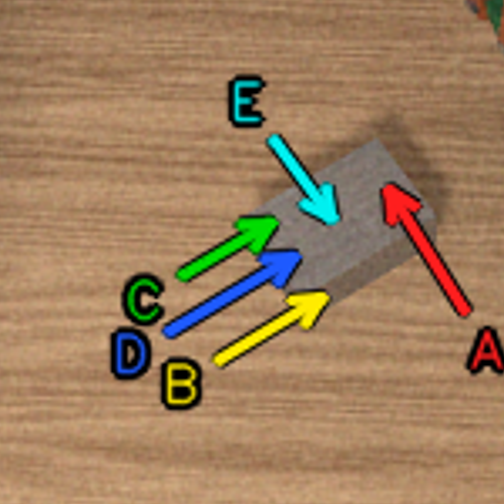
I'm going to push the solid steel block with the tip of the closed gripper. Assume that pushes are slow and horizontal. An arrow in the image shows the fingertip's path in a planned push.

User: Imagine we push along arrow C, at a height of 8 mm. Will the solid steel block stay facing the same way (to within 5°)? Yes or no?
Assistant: No
